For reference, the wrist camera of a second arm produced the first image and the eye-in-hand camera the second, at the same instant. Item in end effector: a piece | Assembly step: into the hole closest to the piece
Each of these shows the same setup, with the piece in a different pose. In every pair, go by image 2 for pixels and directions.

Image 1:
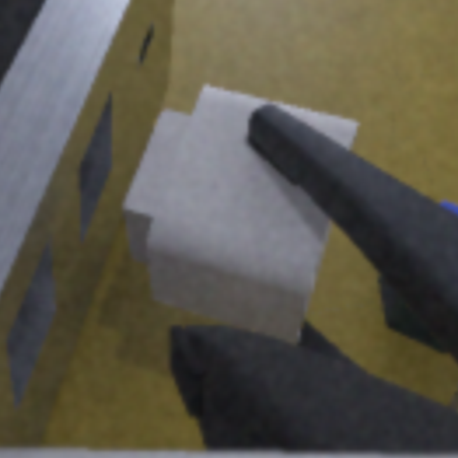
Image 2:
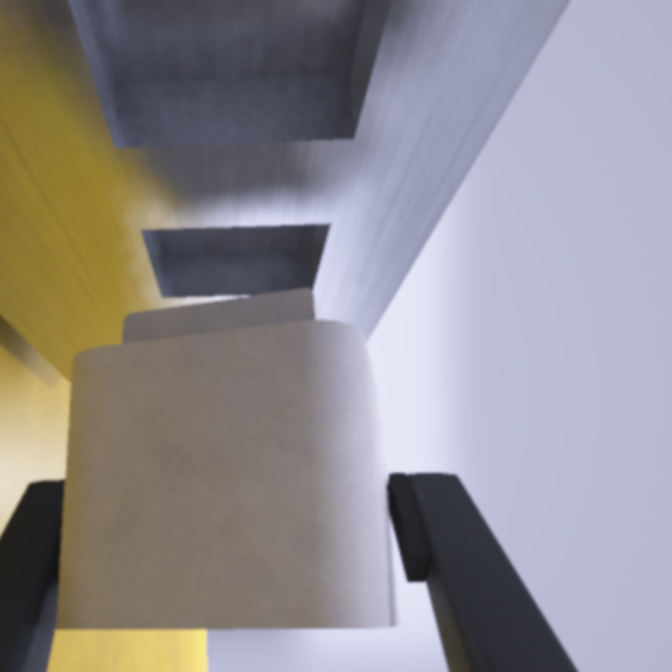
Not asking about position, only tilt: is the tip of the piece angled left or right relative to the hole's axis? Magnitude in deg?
0°
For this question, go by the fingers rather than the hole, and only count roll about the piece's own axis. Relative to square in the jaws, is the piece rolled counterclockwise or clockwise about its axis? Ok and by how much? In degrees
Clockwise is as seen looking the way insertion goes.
15° counterclockwise
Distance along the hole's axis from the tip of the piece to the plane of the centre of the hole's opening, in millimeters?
12.6 mm

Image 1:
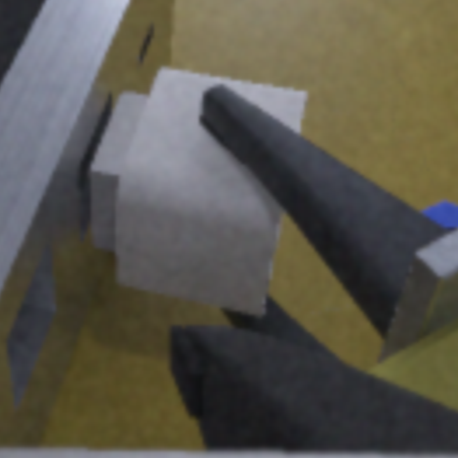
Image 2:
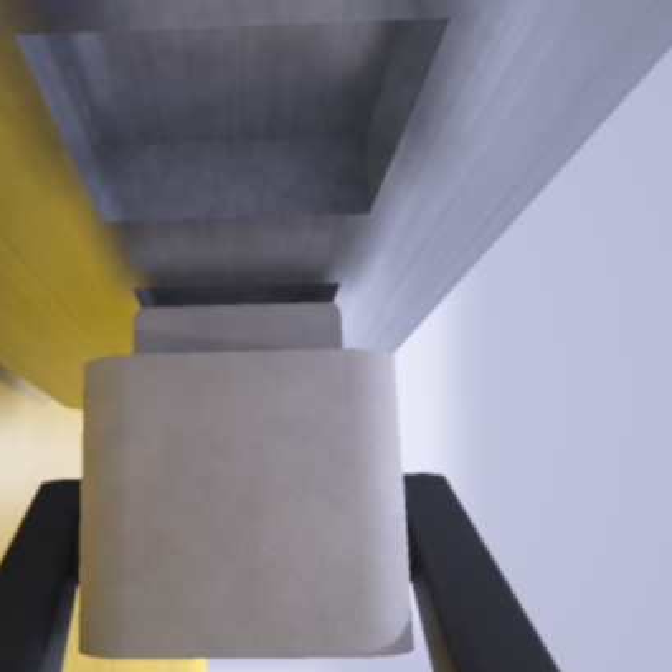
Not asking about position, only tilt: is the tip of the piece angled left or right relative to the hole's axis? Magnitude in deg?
0°
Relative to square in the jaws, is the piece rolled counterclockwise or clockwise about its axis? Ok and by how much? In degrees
0°
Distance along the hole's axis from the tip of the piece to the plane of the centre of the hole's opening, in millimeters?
2.3 mm

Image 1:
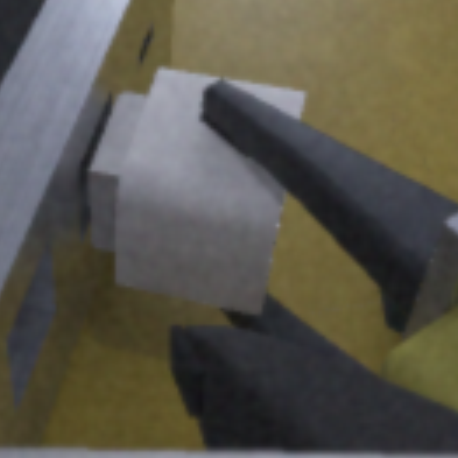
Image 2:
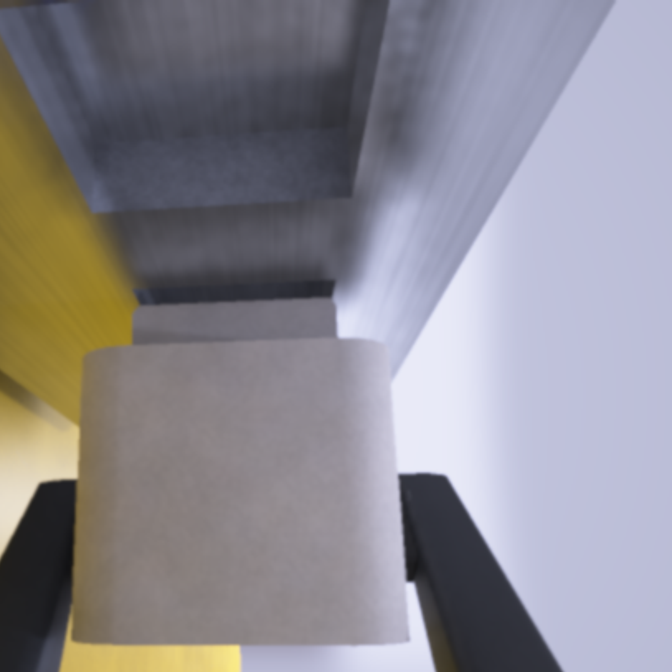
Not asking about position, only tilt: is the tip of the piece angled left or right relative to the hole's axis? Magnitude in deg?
0°
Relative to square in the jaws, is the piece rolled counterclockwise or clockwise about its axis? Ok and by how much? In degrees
3° counterclockwise
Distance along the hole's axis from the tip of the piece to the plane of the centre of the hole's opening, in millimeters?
2.0 mm

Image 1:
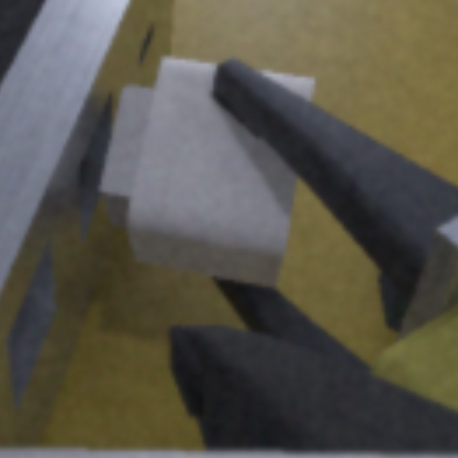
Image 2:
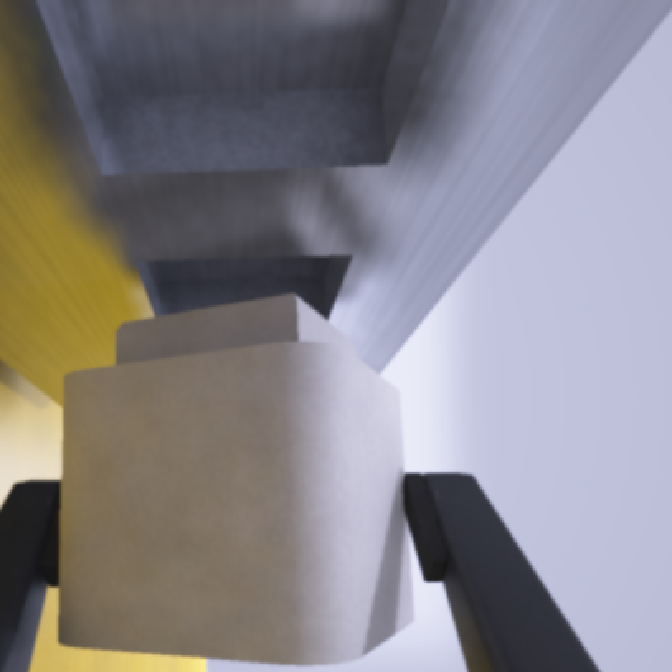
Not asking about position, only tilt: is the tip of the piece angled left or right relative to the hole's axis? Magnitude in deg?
0°
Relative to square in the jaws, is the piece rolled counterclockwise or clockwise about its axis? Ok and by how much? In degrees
25° counterclockwise
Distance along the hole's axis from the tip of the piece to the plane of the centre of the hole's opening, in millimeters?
3.6 mm

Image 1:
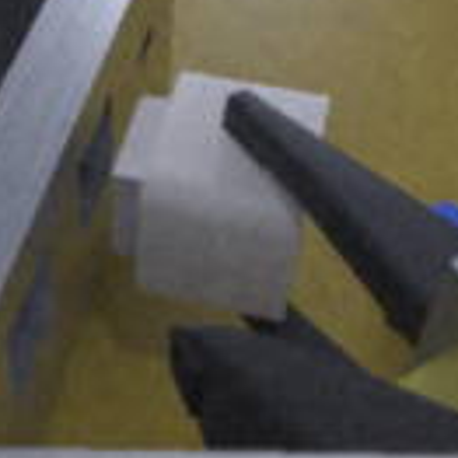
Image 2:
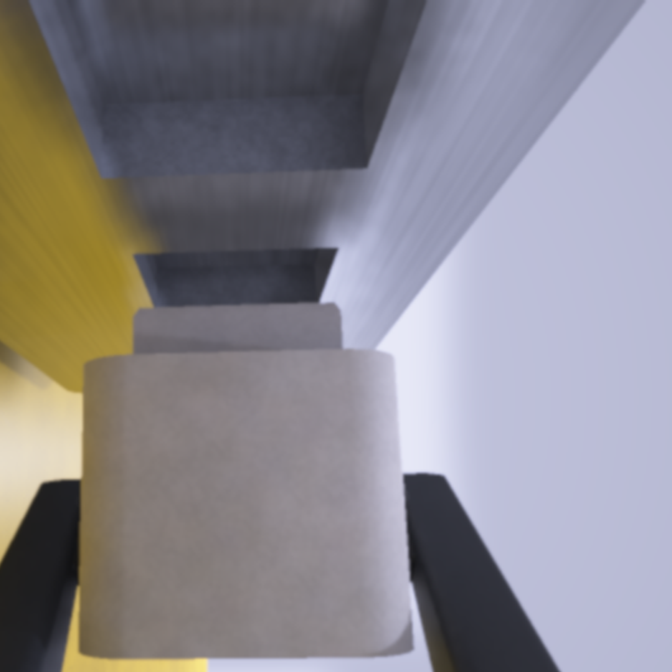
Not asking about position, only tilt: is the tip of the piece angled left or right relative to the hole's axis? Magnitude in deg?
0°
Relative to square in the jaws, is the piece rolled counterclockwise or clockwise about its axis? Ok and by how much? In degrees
0°
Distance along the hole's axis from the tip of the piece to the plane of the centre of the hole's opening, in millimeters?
7.0 mm
